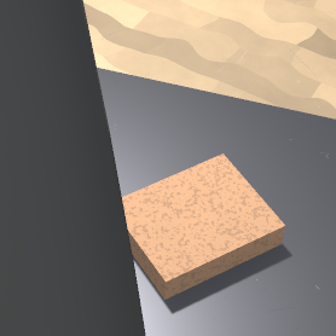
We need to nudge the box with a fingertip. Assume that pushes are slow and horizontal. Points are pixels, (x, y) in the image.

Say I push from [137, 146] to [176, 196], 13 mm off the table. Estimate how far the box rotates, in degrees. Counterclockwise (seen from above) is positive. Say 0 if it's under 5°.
0
